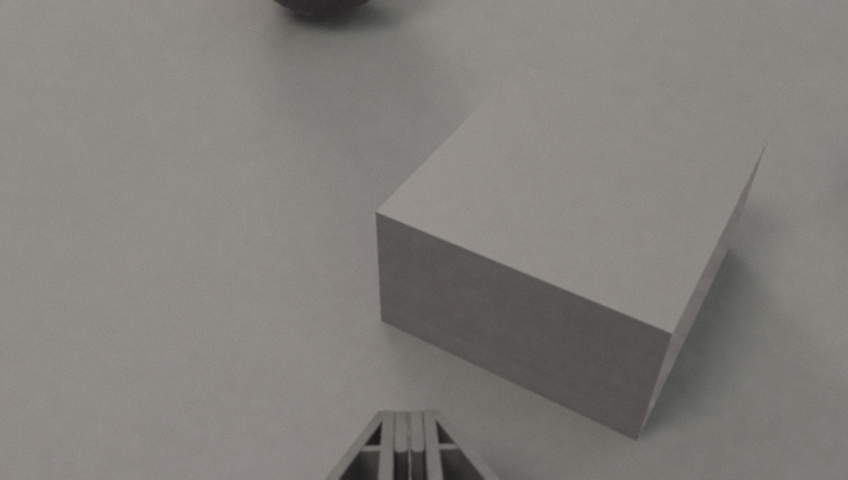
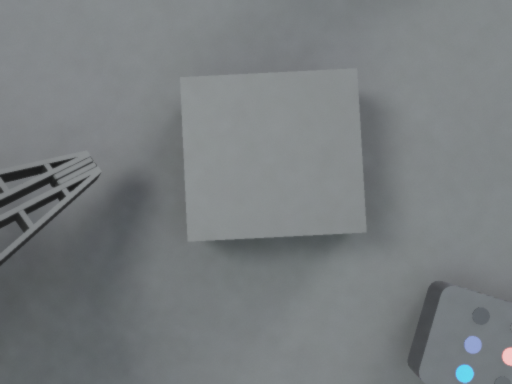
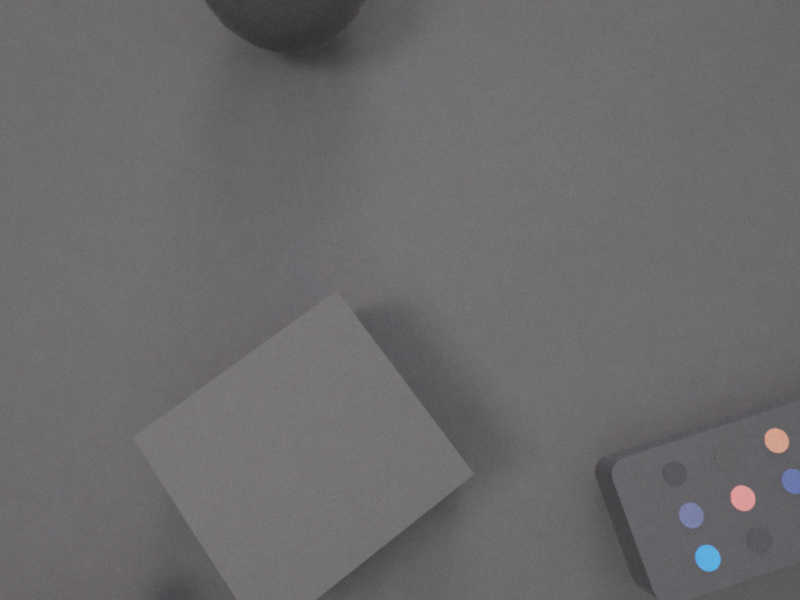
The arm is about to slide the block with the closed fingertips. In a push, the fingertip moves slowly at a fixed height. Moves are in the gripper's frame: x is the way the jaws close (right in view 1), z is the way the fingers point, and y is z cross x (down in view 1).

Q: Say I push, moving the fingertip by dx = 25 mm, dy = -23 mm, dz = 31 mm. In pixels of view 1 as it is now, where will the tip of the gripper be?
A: (528, 268)

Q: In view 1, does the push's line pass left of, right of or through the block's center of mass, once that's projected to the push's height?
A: Through it

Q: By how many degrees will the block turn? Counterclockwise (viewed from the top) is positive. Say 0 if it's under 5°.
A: 0
